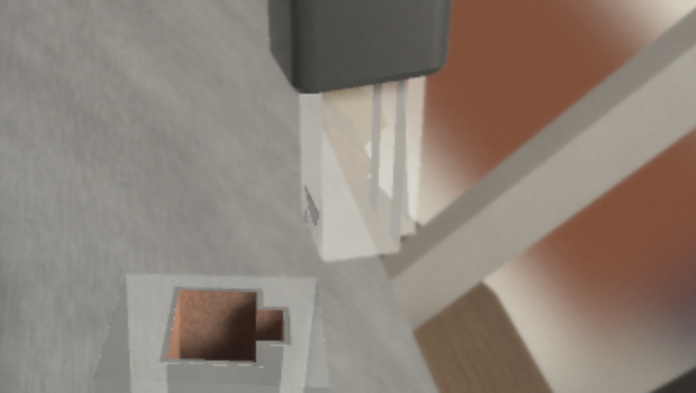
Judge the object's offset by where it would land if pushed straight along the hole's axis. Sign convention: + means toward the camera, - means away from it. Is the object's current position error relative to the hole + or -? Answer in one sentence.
The error is -.
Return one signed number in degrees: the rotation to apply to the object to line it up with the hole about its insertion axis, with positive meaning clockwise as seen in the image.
7
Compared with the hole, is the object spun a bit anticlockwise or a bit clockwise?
anticlockwise
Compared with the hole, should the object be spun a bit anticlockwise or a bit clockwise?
clockwise
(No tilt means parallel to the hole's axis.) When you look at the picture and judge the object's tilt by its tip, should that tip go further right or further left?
The tip should go further left.
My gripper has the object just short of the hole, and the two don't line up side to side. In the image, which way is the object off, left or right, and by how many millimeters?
Right, 10.8 mm
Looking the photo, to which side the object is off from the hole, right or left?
Right
